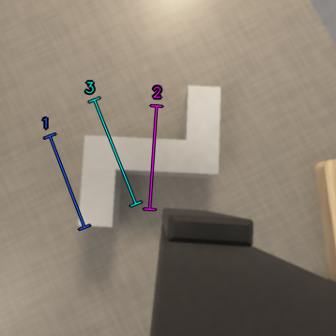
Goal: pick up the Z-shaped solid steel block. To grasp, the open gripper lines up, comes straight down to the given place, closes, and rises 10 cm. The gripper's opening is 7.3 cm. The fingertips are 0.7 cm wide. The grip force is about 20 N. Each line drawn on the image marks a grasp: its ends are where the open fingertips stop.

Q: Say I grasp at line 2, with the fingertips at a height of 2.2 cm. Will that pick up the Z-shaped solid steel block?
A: Yes.
